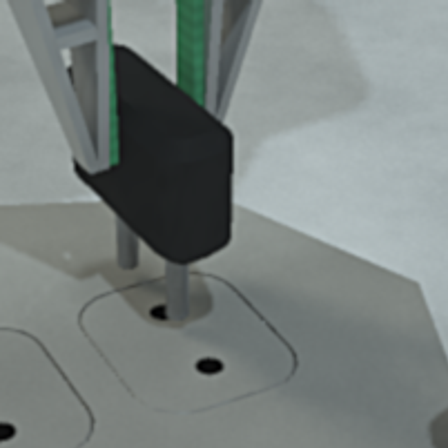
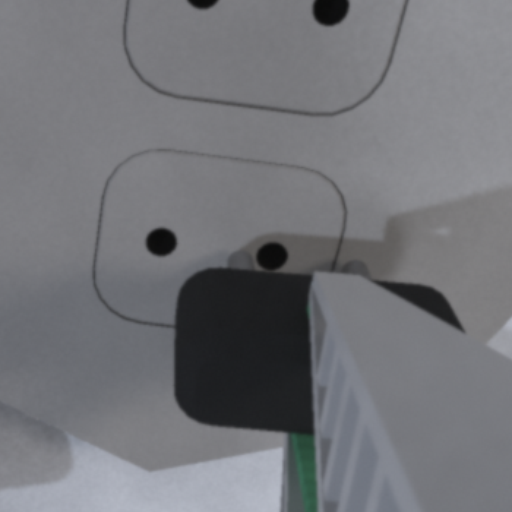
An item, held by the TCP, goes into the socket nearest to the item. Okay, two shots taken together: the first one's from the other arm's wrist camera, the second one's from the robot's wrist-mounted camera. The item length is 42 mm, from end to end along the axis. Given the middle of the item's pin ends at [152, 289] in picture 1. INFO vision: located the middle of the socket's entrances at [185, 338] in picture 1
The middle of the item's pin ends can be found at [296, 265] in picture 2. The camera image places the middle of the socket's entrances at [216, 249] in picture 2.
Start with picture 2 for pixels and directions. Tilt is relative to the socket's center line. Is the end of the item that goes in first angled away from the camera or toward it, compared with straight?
away

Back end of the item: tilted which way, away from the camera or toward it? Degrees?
Toward the camera, 2.8°

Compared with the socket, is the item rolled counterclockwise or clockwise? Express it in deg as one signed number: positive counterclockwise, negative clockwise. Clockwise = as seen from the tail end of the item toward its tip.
3.6

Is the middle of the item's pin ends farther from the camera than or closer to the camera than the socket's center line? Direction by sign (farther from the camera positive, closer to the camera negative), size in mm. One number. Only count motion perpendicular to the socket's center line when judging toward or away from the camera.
5

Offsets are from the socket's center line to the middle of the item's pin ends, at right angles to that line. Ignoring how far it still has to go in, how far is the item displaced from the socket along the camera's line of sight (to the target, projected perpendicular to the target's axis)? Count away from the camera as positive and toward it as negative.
+5 mm

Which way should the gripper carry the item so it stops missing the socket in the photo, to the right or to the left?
It should carry it to the left.

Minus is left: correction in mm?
-13 mm
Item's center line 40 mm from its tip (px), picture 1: [146, 98]
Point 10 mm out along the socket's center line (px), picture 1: [186, 294]
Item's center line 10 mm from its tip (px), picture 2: [303, 291]
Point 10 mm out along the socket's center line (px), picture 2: [220, 276]
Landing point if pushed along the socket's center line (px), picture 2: [294, 257]
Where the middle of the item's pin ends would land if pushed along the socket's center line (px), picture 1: [152, 302]
